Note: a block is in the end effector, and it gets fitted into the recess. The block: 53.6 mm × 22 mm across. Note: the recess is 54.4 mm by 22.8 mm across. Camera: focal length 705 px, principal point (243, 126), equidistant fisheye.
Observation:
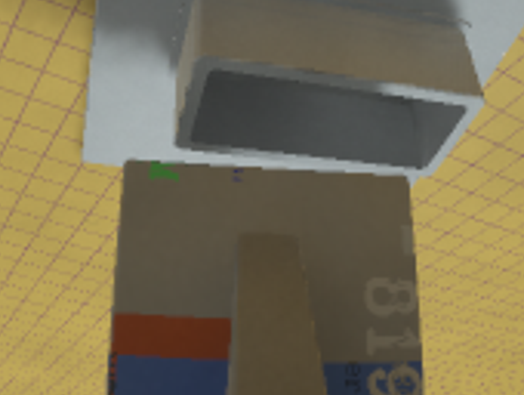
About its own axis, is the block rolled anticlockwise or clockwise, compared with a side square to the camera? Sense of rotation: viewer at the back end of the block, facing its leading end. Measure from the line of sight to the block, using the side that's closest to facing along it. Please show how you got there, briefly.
Across its leading end, its midline runs from (129, 182) to (390, 196)
Square to the camera, that would run from (131, 189) to (394, 189)
So it's rolled about 8° clockwise
Answer: clockwise

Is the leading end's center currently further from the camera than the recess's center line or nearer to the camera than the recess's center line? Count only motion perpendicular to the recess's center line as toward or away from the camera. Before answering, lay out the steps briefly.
Leading end at (262, 190), recess at (329, 124)
Gap along the axis ≈ 13.0 mm
Pushed straight in, it lands at (260, 137)
Its miss has a component of 6.9 px further from the camera
Scale that way ≈ 2.99 px/mm
Offset = 6.9 / 2.99 = 2.3 mm
Answer: further

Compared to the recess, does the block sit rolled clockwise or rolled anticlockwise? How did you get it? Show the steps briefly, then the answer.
Across its leading end, its midline runs from (129, 182) to (390, 196)
Matched to the recess, that would run from (129, 175) to (385, 201)
So it's rolled about 7° anticlockwise
Answer: anticlockwise

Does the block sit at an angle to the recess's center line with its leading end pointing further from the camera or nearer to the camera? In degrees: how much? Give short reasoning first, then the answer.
Leading end at (262, 190)
10 mm back along its center line: (262, 238)
If it were straight, that would be at (264, 234)
The difference has a component of 4.6 px further from the camera
At about 2.62 px/mm, that's 4.6 / 2.62 = 1.8 mm
Its back end leans asin(1.8 / 10) = 10° that way, so its leading end points nearer to the camera
Answer: nearer, 10°

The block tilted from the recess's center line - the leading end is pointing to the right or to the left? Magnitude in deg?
right, 3°

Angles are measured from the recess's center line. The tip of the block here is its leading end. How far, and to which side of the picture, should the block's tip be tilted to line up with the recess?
3° to the left

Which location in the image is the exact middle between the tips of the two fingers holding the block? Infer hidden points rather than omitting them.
(254, 278)

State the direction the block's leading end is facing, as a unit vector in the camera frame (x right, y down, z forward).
[0.01, -0.88, 0.47]

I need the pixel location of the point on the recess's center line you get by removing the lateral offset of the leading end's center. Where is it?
(336, 176)
